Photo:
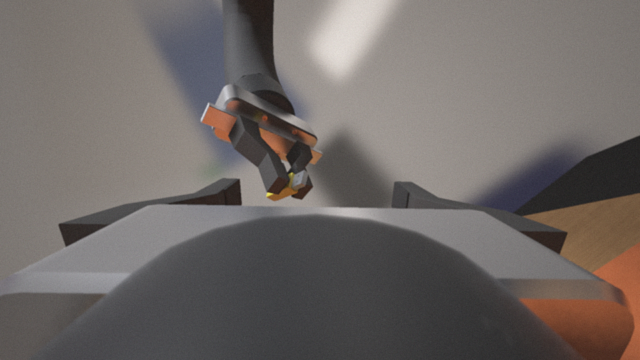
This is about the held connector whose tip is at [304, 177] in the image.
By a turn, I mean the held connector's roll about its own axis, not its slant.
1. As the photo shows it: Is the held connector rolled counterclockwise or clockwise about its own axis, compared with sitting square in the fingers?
Clockwise
